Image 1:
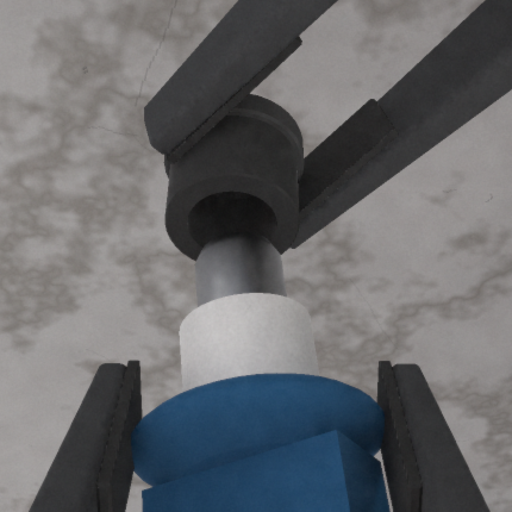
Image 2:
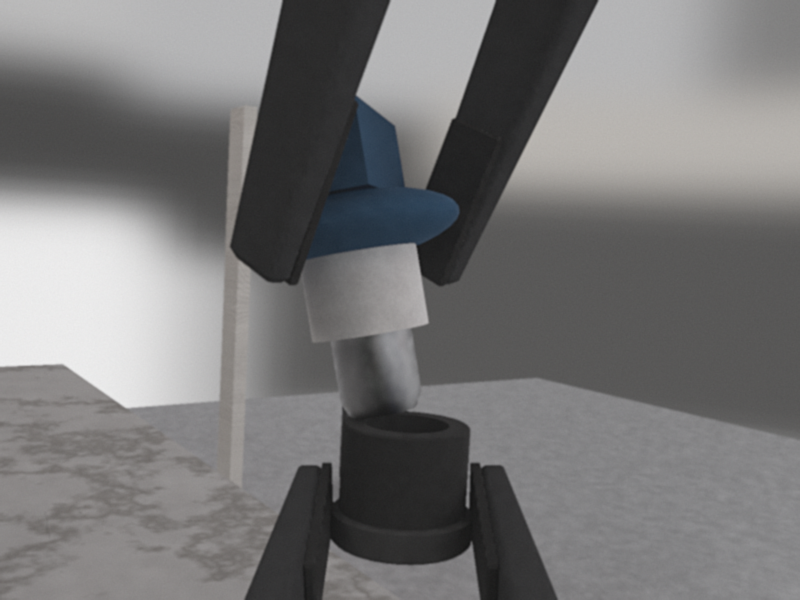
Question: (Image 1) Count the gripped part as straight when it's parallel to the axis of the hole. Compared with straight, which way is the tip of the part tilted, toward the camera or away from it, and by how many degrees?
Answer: Toward the camera, 11°
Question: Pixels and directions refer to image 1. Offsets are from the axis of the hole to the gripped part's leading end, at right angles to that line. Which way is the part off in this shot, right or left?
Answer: It's off to the right.
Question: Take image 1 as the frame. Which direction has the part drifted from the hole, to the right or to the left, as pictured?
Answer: It has drifted to the right.
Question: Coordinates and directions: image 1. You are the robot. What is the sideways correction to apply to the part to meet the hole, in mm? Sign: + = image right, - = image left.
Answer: -1.0 mm
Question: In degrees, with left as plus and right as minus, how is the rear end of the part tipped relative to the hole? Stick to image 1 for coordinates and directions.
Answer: -7°
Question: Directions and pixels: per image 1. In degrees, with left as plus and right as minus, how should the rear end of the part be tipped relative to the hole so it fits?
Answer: +7°
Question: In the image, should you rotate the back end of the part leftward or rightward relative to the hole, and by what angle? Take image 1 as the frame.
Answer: Leftward, 7°
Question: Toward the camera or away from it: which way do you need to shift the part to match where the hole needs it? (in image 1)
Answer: Toward
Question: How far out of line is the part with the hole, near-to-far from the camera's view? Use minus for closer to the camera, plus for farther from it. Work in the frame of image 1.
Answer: +5.8 mm
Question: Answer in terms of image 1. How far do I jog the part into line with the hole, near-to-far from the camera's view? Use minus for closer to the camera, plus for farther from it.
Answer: -5.8 mm
